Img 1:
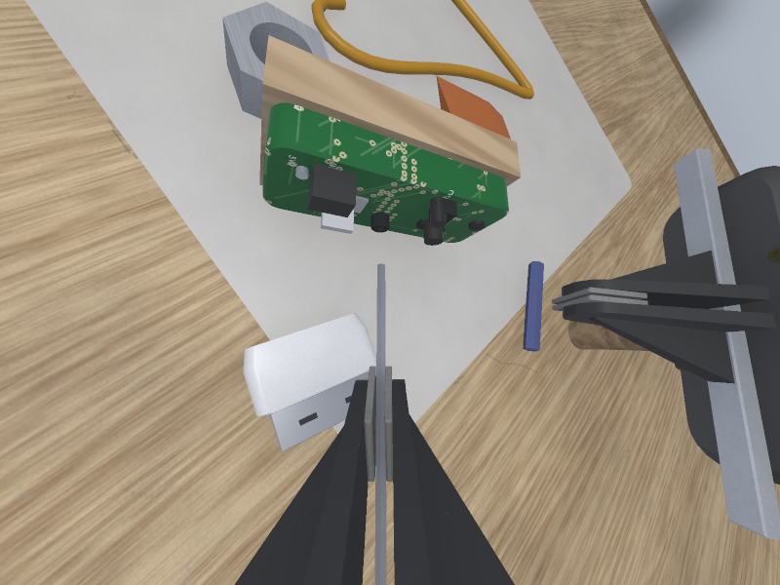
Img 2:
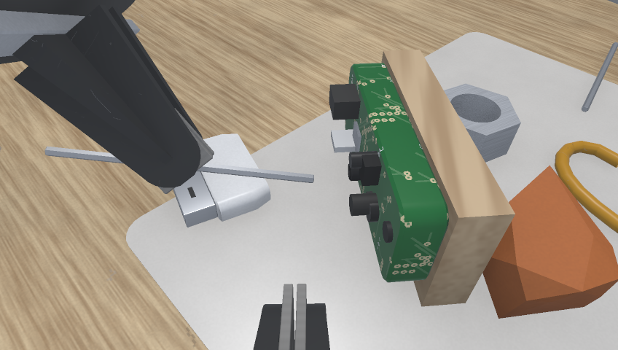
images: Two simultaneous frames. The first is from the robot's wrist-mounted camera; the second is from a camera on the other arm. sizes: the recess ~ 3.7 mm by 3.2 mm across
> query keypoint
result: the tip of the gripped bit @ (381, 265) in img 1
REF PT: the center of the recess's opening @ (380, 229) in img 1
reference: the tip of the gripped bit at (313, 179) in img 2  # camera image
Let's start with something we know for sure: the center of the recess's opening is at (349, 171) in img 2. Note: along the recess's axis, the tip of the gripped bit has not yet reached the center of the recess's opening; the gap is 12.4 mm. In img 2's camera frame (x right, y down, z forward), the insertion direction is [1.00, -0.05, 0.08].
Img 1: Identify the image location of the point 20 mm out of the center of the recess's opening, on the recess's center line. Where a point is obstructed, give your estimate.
(379, 286)

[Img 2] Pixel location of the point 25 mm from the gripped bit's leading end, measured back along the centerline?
(239, 171)

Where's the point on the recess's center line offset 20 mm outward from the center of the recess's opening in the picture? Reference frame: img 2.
(291, 175)

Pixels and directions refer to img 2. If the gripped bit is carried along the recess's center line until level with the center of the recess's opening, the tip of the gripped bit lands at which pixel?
(349, 177)

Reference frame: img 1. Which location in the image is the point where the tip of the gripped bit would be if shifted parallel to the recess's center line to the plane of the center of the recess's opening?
(381, 231)

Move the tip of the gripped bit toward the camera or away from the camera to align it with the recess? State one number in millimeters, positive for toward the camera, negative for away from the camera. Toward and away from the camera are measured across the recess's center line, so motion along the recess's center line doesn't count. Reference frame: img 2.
0.2

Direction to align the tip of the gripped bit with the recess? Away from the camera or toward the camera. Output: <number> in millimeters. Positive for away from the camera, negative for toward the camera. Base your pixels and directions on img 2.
-0.2

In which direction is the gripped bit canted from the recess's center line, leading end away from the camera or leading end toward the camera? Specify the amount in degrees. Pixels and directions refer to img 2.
away, 4 degrees

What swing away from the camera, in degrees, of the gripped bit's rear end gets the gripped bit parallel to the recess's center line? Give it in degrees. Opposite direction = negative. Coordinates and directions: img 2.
4
